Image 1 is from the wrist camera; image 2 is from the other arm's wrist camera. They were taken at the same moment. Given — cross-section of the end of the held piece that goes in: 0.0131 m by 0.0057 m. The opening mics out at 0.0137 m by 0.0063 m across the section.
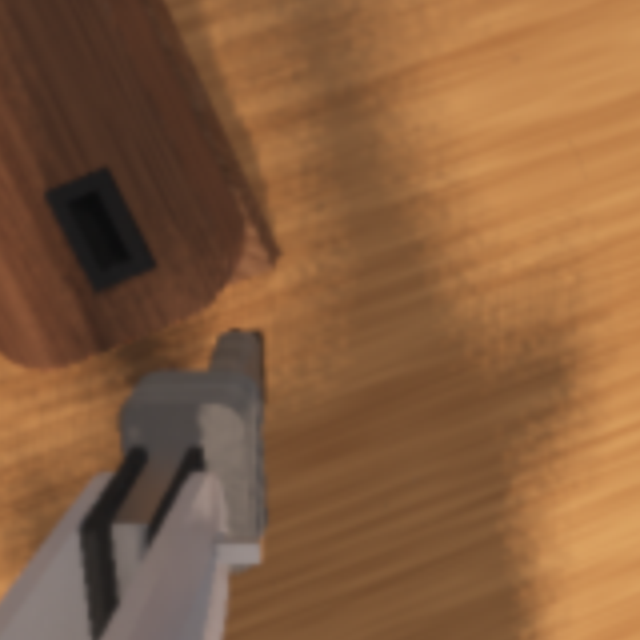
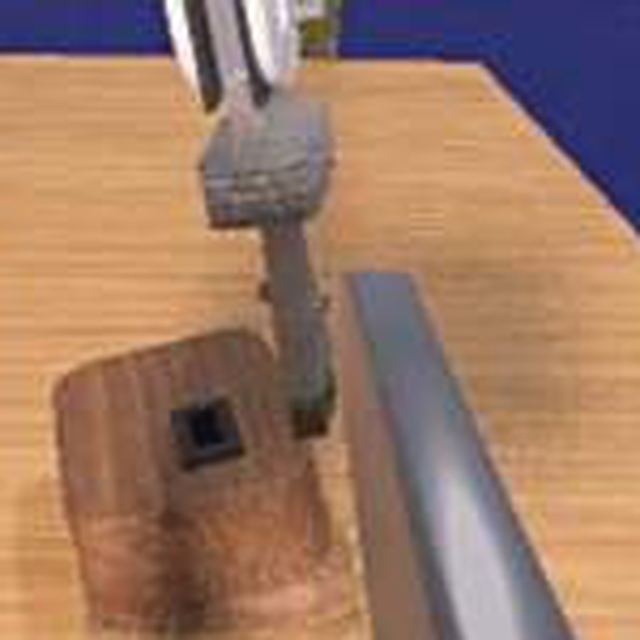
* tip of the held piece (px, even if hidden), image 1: (248, 363)
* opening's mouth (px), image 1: (99, 231)
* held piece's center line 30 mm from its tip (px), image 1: (218, 426)
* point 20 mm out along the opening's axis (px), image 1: (66, 258)
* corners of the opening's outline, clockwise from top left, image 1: (65, 202), (96, 189), (132, 259), (101, 272)
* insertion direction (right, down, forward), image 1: [0.00, -0.35, 0.94]
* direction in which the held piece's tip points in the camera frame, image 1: [0.00, -0.35, 0.94]
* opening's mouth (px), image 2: (205, 427)
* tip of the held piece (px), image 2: (316, 418)
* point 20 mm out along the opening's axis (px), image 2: (184, 339)
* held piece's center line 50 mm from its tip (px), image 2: (266, 149)
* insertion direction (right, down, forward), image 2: [0.21, 0.86, 0.46]
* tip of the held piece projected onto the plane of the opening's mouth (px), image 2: (329, 484)
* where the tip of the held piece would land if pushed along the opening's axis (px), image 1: (260, 339)
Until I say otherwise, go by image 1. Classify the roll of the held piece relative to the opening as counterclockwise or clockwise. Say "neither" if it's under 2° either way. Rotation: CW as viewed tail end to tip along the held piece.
clockwise
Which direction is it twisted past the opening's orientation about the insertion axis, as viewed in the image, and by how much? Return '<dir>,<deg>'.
clockwise,22
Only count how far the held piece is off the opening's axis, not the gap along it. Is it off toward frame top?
No
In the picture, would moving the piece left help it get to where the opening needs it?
Yes
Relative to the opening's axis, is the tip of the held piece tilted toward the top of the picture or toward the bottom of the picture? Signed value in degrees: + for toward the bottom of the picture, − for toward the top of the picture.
0
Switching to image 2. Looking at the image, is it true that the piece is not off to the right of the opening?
No
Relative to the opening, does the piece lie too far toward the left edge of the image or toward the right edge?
It lies too far toward the right edge.
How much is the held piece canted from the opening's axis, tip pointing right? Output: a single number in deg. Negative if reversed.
0
